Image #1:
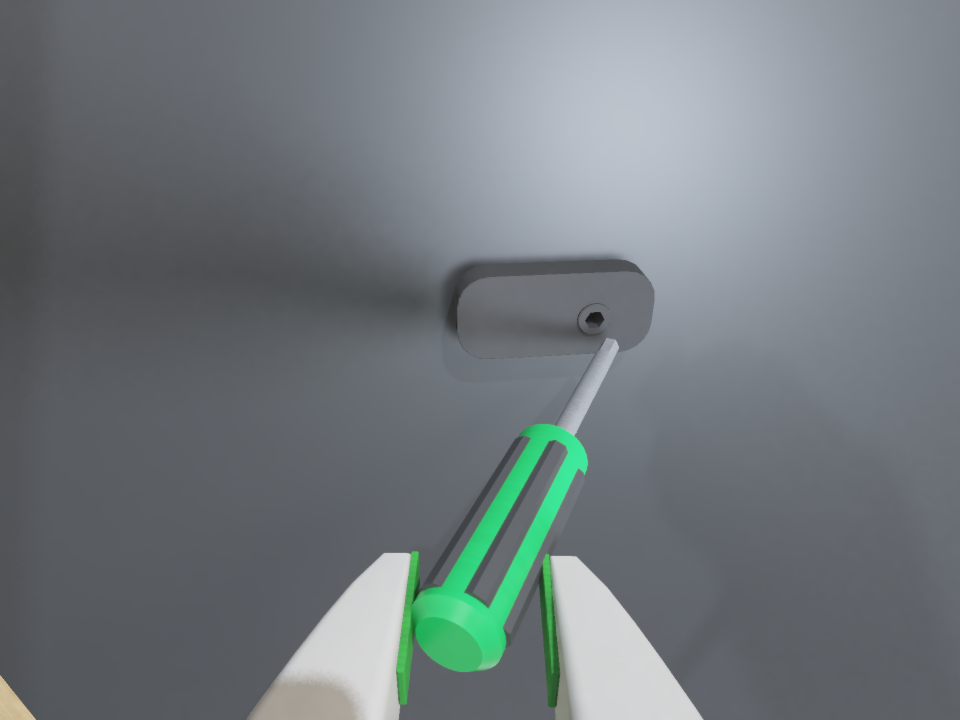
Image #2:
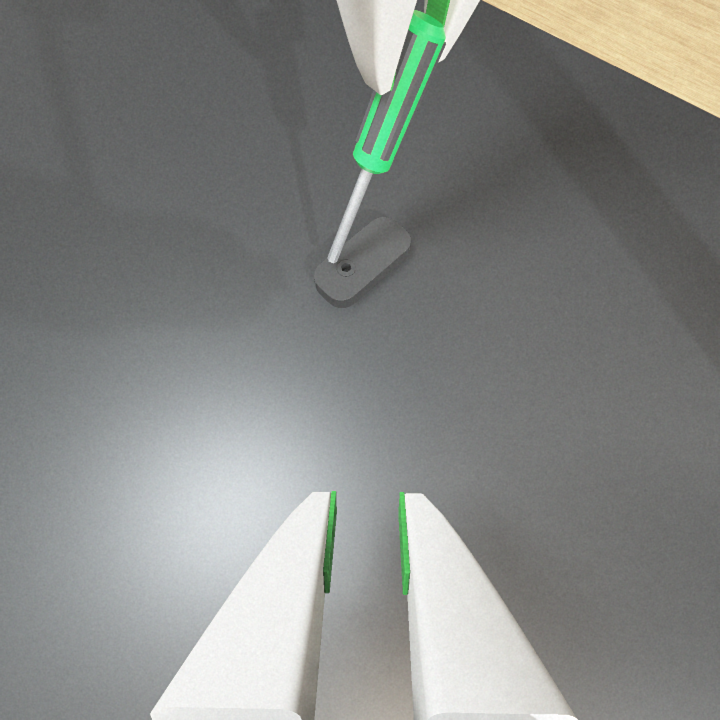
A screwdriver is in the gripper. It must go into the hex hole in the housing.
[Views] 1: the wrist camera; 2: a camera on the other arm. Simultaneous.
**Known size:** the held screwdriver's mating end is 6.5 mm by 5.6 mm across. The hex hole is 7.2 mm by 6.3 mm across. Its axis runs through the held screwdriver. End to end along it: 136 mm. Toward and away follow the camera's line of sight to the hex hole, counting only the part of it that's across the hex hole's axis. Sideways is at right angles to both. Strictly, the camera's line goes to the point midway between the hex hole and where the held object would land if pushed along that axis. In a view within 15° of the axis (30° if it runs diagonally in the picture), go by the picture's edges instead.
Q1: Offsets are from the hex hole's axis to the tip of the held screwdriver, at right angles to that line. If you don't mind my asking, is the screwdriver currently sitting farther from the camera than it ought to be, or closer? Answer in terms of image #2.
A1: farther
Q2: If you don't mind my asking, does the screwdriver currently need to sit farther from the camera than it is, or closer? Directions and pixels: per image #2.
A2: closer
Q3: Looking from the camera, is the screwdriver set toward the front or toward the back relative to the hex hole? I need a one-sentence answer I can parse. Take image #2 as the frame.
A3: It is set toward the back.
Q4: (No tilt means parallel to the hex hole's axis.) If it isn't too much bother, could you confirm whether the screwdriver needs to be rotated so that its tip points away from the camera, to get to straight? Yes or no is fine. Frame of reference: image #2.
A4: Yes
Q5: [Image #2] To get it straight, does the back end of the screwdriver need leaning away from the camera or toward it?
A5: Toward the camera
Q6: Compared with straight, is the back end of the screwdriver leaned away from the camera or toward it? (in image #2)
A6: Away from the camera
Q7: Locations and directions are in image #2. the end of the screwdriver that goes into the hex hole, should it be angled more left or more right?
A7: right
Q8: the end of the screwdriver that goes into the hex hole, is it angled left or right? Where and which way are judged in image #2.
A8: left
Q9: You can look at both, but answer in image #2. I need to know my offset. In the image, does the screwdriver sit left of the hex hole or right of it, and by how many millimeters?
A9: Left of it, 9 mm
